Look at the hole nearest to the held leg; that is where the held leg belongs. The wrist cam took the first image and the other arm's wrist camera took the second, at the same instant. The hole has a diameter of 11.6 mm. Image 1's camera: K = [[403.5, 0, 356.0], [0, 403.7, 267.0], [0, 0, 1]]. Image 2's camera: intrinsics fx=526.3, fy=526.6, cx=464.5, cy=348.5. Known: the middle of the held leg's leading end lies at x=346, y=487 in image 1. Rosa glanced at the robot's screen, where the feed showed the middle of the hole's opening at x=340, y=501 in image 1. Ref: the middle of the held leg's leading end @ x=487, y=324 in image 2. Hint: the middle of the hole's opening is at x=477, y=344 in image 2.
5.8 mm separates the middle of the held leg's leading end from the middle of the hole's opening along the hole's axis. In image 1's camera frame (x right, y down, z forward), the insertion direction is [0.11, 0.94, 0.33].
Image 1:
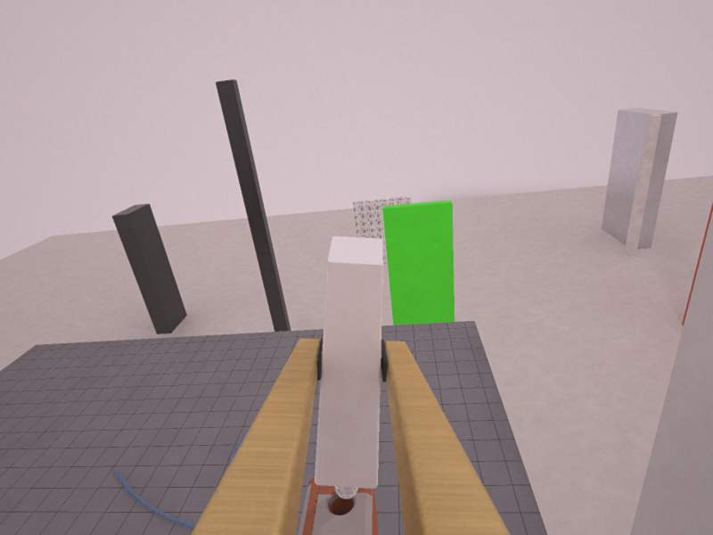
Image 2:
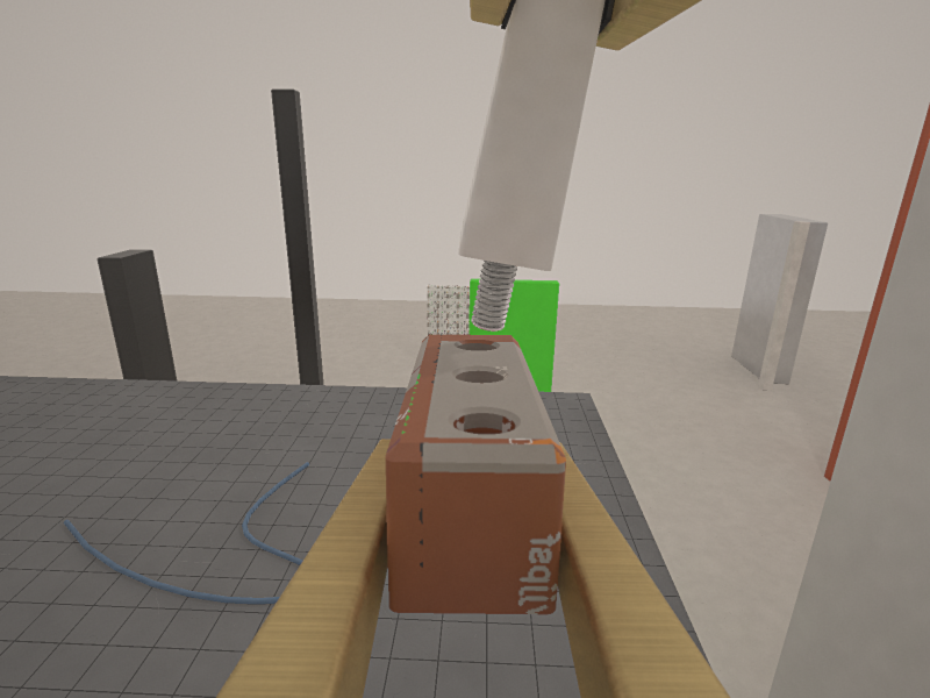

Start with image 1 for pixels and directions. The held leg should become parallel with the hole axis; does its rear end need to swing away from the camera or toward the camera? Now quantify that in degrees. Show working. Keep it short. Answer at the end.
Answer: If it were straight, the held leg would be seen about 43° from end-on
It's seen about 29° from end-on
Its rear end leans 43 - 29 = 14° toward the camera, so its tip points away from the camera
So: Away, 14°
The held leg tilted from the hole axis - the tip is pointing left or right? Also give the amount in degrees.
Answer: Left, 6°
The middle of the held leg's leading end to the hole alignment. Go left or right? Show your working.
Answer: Tip at x=346, y=487, hole at x=340, y=501
Gap along the axis ≈ 5.8 mm
Pushed straight in, it lands at x=348, y=498
Its miss has a component of 7.6 px right
Scale that way ≈ 2.32 px/mm
Offset = 7.6 / 2.32 = 3.3 mm
So: Left
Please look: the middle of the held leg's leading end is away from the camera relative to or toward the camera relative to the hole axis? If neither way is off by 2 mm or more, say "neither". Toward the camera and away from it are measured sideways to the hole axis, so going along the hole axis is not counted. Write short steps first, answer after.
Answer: Image 1: tip at x=346, y=487, hole at x=340, y=501
Image 2: tip at x=487, y=324, hole at x=477, y=344
Let g be the gap along the axis, d the offset away from image 1's camera, and s the offset to the right in image 1
s ≈ 3.3 mm
In image 1 it looks 4.5 mm out along the axis: 0.66 g + 0.75 d - 0.01 s = 4.5
In image 2 it looks 6.1 mm out along the axis: 0.97 g + 0.24 d + 0.06 s = 6.1
Solving: g = 5.9 mm, d = 0.9 mm
So: neither
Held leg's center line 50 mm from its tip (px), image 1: x=349, y=412
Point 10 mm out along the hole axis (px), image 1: x=338, y=484
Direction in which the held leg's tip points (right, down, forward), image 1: [-0.04, 0.85, 0.53]
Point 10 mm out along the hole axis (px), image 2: x=477, y=310
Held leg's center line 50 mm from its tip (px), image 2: x=526, y=142
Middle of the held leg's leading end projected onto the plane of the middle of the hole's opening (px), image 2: x=487, y=343
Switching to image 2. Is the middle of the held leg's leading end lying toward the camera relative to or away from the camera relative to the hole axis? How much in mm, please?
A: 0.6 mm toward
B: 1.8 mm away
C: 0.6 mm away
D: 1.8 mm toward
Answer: B
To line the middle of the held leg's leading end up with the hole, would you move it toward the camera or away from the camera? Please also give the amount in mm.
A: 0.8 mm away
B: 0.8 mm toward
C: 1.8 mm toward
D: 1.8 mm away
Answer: C
